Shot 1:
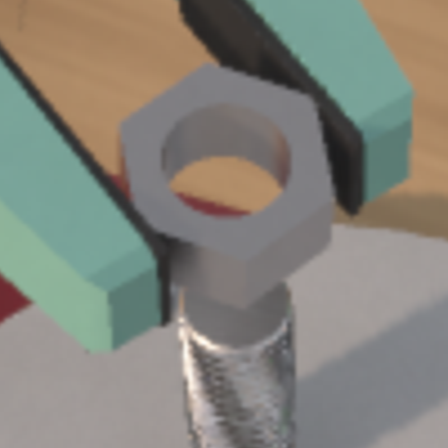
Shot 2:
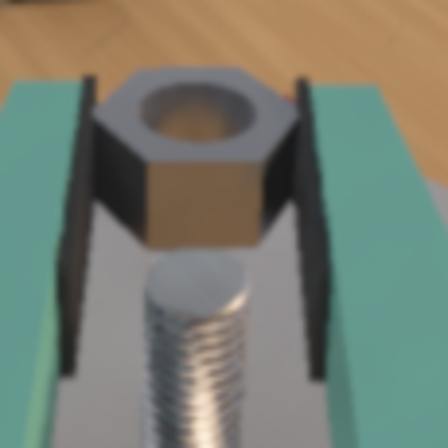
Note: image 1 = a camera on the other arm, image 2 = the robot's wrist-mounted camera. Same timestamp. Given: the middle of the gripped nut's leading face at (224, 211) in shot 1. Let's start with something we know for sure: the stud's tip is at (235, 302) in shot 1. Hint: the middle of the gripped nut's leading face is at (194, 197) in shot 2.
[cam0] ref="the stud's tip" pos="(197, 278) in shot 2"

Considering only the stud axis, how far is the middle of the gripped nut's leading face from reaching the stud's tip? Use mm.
13.0 mm
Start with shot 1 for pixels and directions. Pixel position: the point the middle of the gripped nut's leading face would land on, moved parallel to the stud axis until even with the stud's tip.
(228, 281)
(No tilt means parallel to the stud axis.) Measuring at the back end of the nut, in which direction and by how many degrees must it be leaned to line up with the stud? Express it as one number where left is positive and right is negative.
+3°
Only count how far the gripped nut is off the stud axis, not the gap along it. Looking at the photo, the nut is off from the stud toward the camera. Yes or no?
No
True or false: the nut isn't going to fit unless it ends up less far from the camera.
True
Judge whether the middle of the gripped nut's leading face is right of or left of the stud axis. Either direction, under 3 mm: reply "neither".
neither
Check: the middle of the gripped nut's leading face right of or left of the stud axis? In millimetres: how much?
left, 0.6 mm
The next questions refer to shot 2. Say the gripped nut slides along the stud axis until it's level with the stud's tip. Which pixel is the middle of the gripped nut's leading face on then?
(190, 294)
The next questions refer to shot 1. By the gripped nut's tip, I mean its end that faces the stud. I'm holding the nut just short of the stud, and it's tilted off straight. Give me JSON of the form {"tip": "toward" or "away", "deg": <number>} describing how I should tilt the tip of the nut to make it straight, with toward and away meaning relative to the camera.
{"tip": "toward", "deg": 4}
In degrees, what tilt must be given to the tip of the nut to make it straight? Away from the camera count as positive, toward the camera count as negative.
-4°
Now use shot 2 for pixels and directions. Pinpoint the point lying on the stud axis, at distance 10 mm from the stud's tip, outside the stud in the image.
(201, 205)
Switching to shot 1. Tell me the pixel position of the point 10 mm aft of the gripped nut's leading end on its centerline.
(226, 161)
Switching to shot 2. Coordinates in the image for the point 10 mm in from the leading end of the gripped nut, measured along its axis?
(197, 112)
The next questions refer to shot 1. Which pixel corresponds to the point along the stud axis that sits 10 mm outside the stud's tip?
(232, 250)
